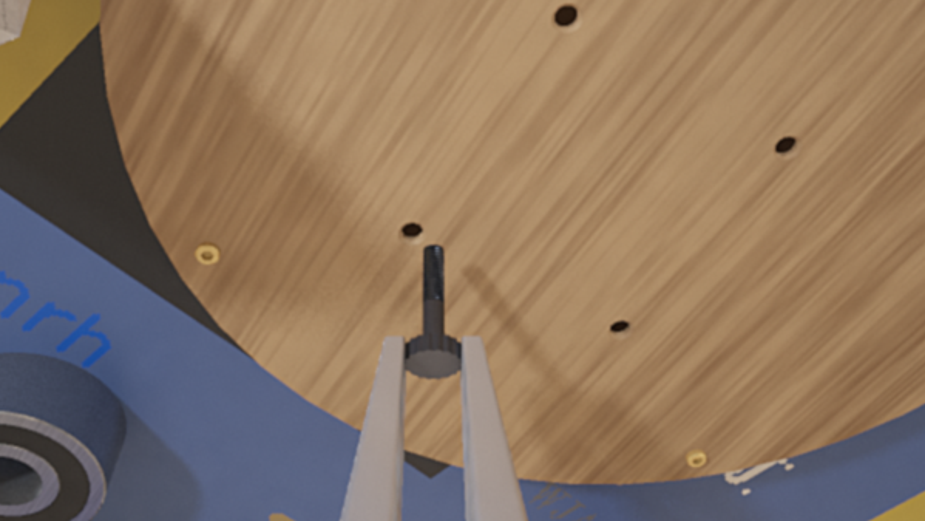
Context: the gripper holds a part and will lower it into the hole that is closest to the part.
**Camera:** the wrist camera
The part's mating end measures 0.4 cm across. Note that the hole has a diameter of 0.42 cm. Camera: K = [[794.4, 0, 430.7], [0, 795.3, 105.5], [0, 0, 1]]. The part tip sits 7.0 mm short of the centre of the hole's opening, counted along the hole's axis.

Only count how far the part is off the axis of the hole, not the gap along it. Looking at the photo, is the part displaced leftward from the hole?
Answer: No
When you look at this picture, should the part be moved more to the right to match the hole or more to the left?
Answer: left
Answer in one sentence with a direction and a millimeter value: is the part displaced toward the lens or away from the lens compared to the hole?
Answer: It is displaced 1.2 mm toward the lens.
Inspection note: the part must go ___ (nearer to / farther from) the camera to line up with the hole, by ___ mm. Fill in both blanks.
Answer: Farther from, 1.2 mm
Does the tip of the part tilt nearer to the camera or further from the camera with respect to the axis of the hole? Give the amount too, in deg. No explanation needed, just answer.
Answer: nearer, 16°
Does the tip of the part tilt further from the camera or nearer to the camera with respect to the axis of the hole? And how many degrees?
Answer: nearer, 16°
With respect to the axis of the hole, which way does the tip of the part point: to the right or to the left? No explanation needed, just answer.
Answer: right
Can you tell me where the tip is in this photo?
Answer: (433, 250)
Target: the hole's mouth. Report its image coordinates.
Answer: (412, 233)
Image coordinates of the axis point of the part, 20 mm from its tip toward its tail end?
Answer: (433, 349)
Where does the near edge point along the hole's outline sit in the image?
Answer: (411, 224)
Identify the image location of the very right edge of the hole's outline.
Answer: (423, 232)
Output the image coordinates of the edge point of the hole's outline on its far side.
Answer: (412, 242)
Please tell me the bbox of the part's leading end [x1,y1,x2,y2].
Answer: [422, 243, 444, 256]
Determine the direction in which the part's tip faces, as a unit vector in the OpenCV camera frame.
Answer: [0.00, -0.69, 0.73]
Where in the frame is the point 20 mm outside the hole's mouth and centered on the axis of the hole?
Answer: (415, 305)
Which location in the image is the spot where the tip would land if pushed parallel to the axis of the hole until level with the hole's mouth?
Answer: (431, 227)
